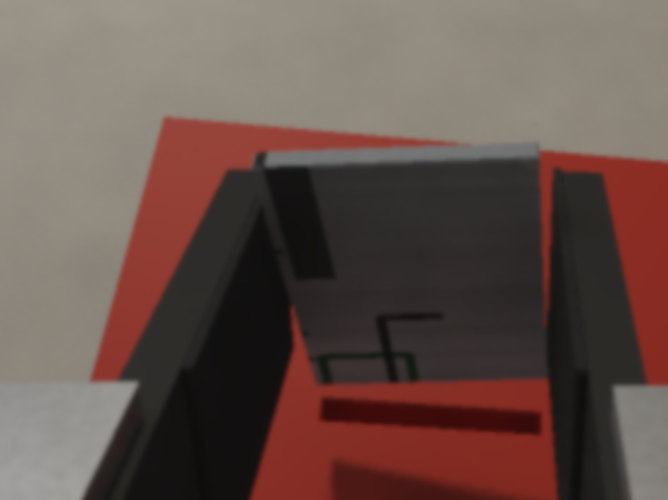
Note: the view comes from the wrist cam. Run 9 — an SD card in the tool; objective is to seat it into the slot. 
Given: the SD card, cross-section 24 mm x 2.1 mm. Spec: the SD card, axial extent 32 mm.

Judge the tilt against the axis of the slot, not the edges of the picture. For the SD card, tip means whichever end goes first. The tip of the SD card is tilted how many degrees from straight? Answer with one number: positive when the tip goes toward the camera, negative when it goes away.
+7°

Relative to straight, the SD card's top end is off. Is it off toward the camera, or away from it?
away

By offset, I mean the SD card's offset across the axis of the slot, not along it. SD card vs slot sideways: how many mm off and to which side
0.8 mm, left

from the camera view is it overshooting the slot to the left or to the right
to the left

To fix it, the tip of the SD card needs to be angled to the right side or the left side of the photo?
It needs to be angled to the left side.

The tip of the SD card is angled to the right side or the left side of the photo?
It is angled to the right side.

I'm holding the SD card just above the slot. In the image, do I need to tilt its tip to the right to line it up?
No
